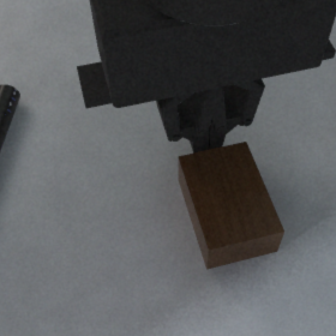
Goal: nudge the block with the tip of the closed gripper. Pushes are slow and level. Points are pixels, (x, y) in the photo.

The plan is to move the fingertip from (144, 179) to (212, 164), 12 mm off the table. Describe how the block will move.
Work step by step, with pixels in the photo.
In the photo, it goes mostly right.
The center of mass is at (227, 203).
The push's line passes above the center of mass.
Pushing right, above the center of mass, turns it clockwise.
Answer: It slides, and turns clockwise by about 45° (seen from above).
